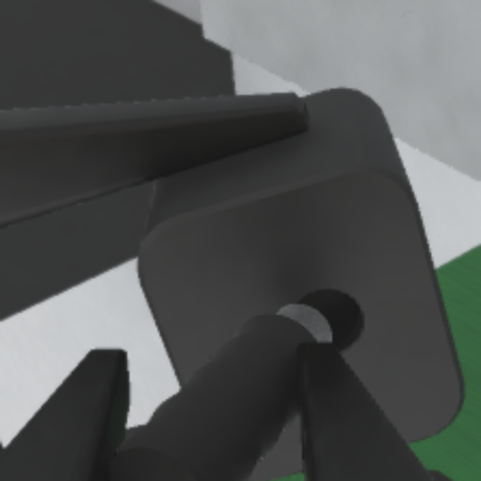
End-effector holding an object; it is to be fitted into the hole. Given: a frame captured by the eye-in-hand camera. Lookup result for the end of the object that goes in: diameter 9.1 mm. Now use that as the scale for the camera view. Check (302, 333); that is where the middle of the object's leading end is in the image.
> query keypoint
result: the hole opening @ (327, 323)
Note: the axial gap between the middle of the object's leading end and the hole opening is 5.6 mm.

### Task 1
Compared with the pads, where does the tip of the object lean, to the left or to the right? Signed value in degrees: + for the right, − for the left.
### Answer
23
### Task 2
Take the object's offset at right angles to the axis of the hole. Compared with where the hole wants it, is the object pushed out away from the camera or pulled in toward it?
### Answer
Pulled in
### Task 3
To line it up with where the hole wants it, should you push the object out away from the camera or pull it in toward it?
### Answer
Push out
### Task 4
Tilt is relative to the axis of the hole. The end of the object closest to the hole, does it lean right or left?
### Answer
It leans right.
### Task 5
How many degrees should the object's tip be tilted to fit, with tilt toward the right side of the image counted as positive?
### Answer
-23°
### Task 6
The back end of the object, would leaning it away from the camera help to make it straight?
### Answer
Yes
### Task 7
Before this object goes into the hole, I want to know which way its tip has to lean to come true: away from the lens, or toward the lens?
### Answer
Toward the lens
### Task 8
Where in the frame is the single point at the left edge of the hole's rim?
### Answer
(291, 327)
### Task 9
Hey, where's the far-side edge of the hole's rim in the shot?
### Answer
(330, 354)
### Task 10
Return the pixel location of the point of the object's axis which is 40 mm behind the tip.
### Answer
(173, 476)
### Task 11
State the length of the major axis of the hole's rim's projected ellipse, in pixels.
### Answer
72 px
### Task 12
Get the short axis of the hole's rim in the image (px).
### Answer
64 px
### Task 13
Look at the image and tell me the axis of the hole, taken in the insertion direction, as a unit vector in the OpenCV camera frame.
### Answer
[-0.03, -0.45, 0.89]
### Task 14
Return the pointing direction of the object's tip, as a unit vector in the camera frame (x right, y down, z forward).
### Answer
[0.36, -0.40, 0.84]
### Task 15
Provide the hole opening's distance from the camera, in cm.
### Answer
16.6 cm
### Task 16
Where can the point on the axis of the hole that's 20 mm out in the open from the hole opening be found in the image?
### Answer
(336, 390)
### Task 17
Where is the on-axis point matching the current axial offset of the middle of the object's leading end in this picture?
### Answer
(329, 340)
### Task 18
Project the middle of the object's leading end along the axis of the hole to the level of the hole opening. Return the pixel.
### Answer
(300, 315)
